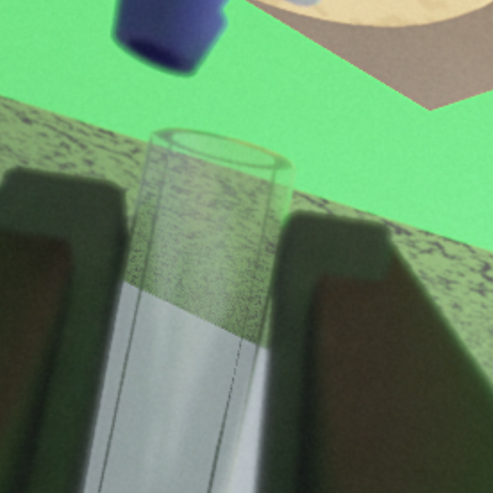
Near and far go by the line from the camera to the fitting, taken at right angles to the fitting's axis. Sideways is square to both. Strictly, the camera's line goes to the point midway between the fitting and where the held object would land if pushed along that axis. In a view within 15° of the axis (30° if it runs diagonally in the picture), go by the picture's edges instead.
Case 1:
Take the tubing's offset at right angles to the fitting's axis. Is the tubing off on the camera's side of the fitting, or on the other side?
the other side
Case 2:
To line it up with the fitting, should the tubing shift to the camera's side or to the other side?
the camera's side
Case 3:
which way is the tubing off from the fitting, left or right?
right
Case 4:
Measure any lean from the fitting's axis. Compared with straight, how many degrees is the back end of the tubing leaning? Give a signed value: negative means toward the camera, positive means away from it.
+4.5°
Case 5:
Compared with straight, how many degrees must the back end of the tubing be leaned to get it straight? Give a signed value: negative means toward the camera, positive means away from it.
-4.5°
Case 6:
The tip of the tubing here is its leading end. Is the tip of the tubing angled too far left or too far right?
Too far left
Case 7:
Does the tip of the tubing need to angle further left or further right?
Further right
